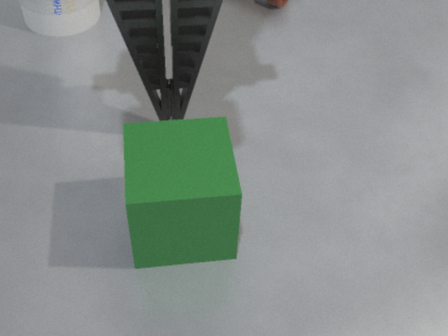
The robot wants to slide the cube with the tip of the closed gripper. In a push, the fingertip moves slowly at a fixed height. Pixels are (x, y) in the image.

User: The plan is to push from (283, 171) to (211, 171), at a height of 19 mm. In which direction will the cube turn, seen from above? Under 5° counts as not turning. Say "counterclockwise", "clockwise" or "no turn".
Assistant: counterclockwise
